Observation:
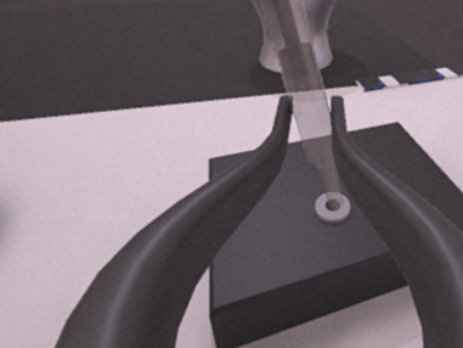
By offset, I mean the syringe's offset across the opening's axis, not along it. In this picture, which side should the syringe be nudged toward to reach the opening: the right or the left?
It should be nudged toward the left.

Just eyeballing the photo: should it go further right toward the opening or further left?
It should go further left.

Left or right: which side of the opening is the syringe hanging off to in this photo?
right

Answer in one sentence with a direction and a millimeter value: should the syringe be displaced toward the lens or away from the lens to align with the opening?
It should be displaced 18.6 mm away from the lens.

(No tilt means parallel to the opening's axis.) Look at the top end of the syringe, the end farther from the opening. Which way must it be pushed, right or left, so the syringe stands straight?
Right

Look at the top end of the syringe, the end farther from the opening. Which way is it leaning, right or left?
Left

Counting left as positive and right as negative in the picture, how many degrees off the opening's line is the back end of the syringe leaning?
13°
